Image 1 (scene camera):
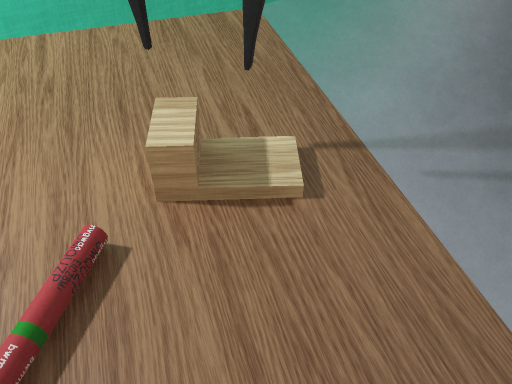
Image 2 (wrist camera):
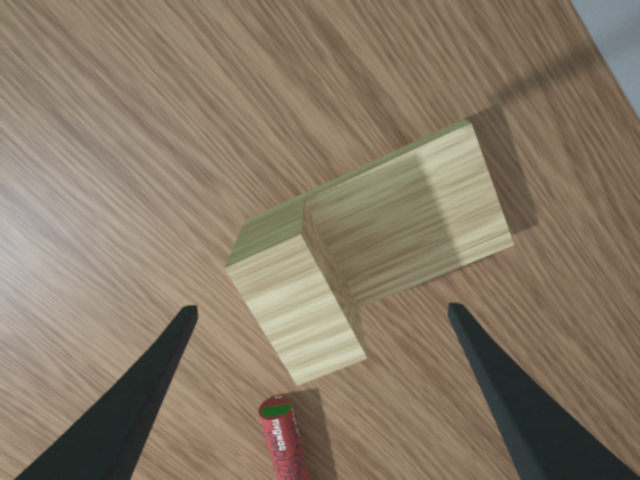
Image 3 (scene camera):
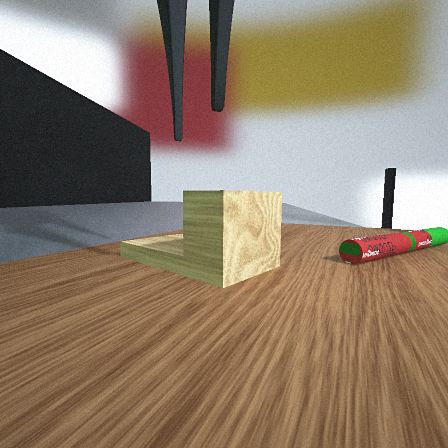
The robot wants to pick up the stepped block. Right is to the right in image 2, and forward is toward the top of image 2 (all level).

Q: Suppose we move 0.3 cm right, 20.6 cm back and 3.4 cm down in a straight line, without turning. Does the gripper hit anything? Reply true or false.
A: false
